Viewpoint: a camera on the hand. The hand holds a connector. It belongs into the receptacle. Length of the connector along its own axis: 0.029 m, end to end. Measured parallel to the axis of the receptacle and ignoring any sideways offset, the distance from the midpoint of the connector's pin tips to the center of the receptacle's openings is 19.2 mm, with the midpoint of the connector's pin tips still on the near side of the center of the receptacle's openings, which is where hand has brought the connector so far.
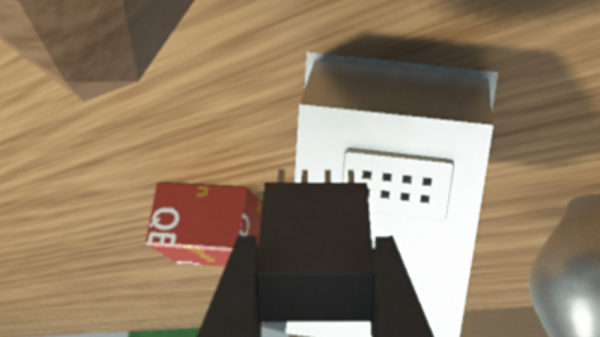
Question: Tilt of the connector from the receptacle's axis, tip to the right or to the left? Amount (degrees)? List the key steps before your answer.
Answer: Tip at (316, 181)
20 mm back along its center line: (315, 256)
If it were straight, that would be at (298, 254)
The difference has a component of 17.9 px to the right
At about 7.38 px/mm, that's 17.9 / 7.38 = 2.4 mm
Its back end leans asin(2.4 / 20) = 7° that way, so its tip points to the left
=> left, 7°
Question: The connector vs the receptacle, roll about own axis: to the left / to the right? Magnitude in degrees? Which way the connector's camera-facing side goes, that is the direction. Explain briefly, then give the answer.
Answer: Across its tip, its midline runs from (278, 181) to (354, 181)
Matched to the receptacle, that would run from (278, 180) to (353, 183)
So it's rolled about 3° to the left
=> left, 3°
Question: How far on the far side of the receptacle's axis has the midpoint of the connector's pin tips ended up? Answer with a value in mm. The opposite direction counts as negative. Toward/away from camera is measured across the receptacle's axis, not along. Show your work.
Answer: Tip at (316, 181), receptacle at (396, 187)
Gap along the axis ≈ 19.2 mm
Pushed straight in, it lands at (330, 126)
Its miss has a component of 48.0 px nearer to the camera
Scale that way ≈ 5.12 px/mm
Offset = 48.0 / 5.12 = 9.4 mm
=> -9.4
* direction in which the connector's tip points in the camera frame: [-0.02, -0.49, 0.87]
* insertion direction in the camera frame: [0.10, -0.47, 0.87]
